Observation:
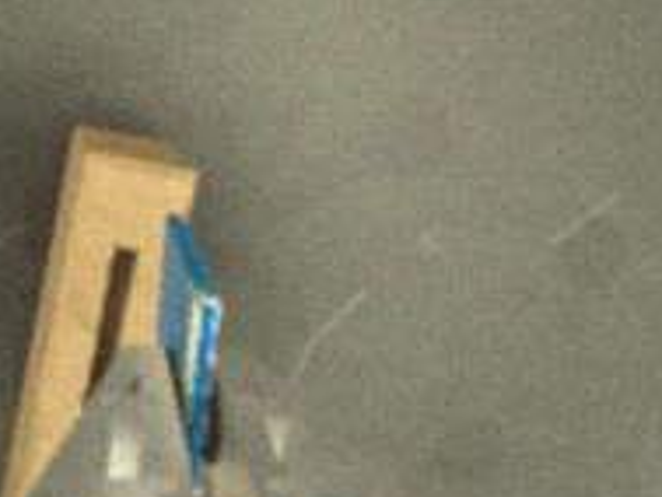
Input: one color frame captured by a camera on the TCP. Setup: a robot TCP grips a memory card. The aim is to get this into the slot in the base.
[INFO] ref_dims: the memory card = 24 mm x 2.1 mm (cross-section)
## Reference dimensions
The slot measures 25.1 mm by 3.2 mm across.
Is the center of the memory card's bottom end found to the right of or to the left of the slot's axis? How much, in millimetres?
8.7 mm right

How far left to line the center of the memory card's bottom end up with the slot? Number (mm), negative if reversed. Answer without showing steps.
8.7

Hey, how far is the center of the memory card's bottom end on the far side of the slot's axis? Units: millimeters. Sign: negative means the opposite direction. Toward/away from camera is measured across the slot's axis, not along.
-4.1

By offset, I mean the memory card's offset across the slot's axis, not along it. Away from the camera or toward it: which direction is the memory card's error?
Toward the camera.

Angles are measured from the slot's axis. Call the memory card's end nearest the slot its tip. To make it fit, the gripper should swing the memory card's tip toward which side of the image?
Left

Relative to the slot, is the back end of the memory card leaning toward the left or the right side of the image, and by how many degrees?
Toward the left side, 3 degrees

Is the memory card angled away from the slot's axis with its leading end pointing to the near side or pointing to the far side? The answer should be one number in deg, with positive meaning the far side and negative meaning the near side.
-5

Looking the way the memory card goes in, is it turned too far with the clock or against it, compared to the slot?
Against it

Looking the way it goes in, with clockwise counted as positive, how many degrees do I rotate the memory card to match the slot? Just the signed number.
+8

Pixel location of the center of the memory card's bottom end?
(166, 302)

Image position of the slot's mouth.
(108, 336)

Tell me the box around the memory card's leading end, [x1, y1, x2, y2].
[150, 213, 182, 387]

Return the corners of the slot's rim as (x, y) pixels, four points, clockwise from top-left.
(115, 246), (138, 250), (101, 423), (78, 419)

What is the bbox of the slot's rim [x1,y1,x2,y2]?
[78, 246, 138, 423]

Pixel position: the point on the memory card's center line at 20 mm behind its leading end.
(184, 365)

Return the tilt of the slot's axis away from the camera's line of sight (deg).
17

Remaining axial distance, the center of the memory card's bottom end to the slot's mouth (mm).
7.6 mm

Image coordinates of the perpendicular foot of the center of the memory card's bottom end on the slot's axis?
(112, 353)

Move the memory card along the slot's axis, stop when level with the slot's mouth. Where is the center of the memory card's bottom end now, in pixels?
(159, 288)

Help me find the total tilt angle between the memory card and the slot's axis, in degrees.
6
